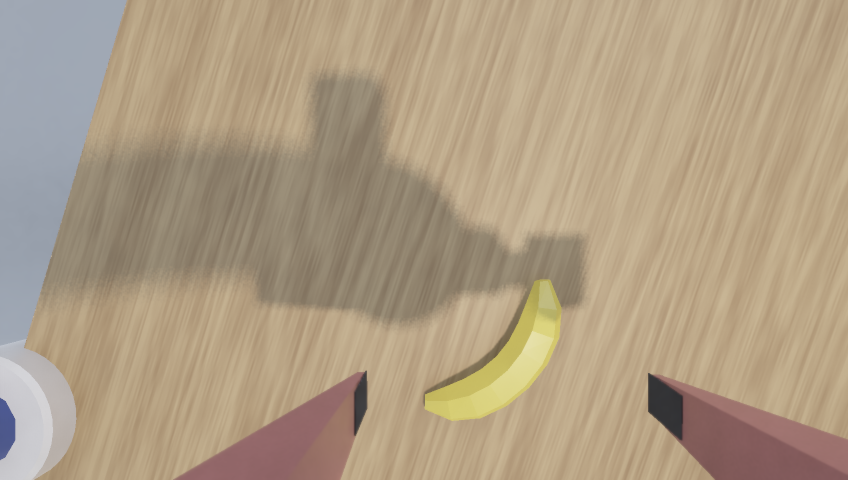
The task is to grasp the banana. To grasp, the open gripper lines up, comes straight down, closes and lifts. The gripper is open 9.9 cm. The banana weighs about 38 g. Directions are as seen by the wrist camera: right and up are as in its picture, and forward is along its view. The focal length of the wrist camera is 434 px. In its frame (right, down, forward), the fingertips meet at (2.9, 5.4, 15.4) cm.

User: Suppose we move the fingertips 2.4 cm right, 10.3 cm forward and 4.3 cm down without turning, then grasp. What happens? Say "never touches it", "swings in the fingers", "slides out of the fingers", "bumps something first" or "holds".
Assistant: slides out of the fingers

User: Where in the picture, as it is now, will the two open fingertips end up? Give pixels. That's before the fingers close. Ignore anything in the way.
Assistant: (430, 401) and (598, 403)

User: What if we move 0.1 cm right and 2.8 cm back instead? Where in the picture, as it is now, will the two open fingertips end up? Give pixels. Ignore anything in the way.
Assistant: (357, 421) and (700, 426)

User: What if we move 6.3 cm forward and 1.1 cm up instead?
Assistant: (383, 325) and (582, 326)

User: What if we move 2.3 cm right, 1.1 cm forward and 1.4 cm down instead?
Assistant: (431, 415) and (694, 418)
